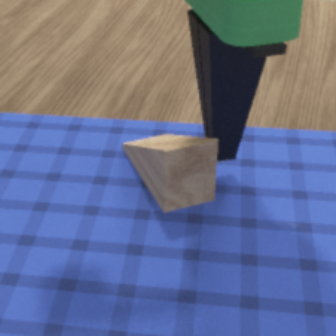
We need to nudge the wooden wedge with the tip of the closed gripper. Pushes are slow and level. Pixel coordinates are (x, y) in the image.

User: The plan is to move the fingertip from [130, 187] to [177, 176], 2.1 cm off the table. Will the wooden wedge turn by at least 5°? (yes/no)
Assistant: yes
